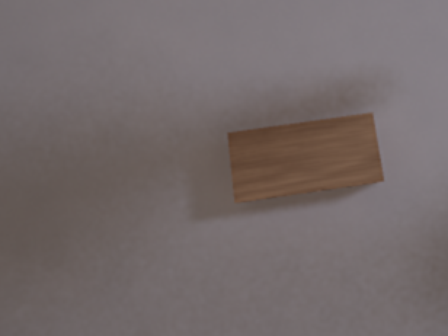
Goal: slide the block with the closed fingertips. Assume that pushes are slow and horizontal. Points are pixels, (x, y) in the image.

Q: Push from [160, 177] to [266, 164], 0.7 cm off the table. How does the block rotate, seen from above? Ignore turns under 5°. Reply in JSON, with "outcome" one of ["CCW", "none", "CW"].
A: {"outcome": "none"}
